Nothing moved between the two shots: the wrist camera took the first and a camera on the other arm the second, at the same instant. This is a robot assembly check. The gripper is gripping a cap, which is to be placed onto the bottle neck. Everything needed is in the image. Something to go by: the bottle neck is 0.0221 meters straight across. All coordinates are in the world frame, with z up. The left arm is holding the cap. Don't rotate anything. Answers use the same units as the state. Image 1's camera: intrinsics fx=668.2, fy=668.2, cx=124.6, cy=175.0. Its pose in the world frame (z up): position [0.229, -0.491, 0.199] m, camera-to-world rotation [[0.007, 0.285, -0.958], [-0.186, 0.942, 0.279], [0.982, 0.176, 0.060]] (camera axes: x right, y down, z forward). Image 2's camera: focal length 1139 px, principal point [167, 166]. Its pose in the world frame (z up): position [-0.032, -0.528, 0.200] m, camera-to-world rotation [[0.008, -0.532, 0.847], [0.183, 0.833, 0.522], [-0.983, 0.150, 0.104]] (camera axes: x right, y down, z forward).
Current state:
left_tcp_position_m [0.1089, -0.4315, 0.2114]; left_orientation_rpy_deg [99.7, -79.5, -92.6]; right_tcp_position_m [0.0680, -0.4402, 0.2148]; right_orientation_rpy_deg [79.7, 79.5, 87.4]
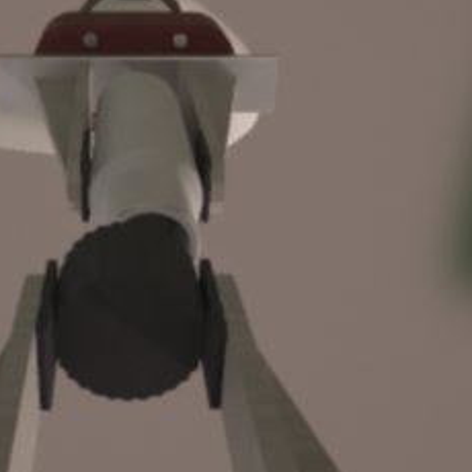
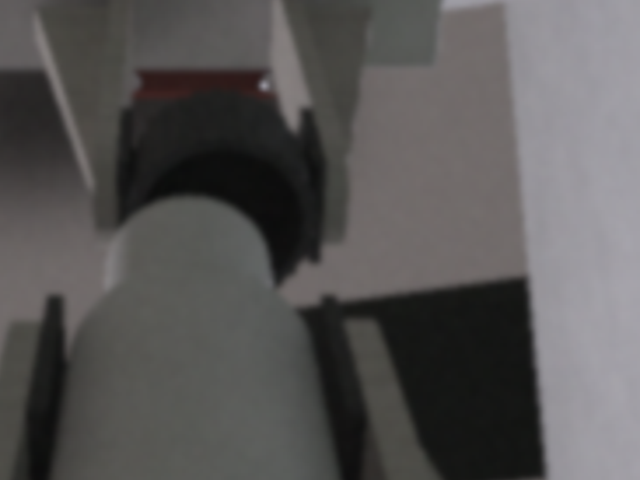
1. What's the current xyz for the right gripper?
[0.0680, -0.4402, 0.2148]

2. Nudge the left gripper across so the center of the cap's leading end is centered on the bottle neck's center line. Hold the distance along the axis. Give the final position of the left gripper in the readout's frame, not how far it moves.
[0.1088, -0.4324, 0.2166]

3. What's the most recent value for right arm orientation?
[79.7, 79.5, 87.4]
